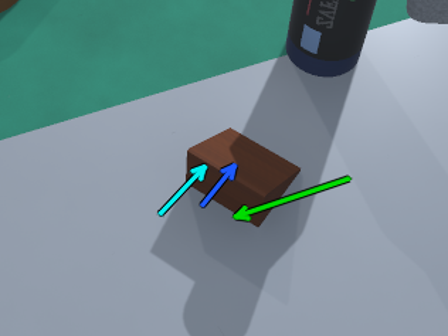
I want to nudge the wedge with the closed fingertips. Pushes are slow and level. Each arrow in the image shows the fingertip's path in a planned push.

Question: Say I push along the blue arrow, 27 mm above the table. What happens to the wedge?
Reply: It slides along with almost no turn.
